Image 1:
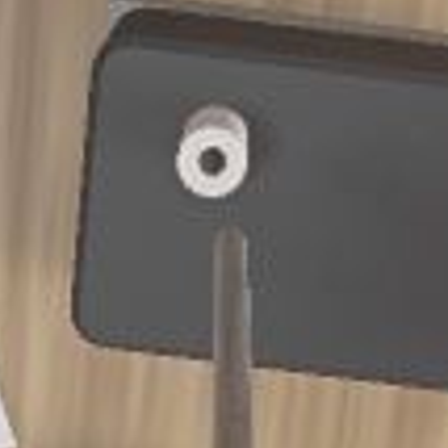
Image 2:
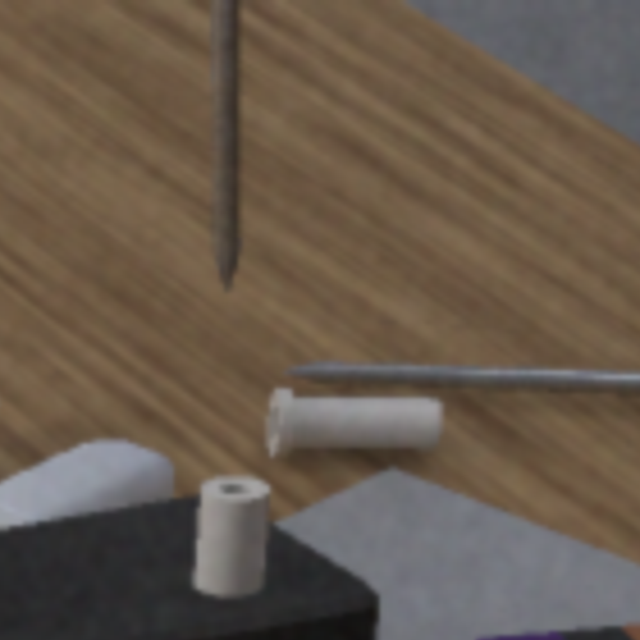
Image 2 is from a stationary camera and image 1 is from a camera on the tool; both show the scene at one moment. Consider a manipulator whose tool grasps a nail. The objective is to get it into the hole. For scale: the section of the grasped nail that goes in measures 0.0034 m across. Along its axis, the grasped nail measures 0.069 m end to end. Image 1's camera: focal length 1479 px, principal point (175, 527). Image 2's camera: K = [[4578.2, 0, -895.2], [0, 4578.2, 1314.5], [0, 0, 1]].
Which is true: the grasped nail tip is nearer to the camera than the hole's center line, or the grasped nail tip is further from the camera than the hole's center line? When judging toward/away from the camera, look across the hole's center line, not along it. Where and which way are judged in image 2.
nearer
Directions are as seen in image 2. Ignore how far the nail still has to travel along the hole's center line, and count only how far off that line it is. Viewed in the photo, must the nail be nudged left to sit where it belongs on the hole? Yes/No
No
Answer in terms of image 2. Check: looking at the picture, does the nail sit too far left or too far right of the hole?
Too far left
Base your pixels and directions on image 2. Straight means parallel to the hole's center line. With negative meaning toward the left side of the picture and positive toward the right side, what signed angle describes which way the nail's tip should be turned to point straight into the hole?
-4°
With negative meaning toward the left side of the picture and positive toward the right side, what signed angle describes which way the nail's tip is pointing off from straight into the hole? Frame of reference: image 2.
+4°
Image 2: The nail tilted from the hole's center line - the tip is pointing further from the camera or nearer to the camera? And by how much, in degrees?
3° nearer
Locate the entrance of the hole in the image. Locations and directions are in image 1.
(212, 162)
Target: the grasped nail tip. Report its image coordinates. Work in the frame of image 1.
(230, 225)
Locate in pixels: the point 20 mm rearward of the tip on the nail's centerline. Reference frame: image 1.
(231, 298)
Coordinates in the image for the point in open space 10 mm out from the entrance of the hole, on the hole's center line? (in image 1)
(209, 181)
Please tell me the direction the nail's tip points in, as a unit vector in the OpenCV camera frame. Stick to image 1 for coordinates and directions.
[0.03, -0.53, 0.85]
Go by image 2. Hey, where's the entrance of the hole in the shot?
(235, 488)
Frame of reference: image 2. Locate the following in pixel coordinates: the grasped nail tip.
(227, 291)
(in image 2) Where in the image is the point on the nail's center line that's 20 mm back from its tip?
(226, 131)
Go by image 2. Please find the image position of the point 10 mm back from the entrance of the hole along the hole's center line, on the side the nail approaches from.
(241, 413)
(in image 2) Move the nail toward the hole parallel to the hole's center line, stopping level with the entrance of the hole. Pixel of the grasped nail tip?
(212, 490)
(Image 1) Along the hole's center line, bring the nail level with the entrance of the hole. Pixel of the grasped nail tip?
(234, 170)
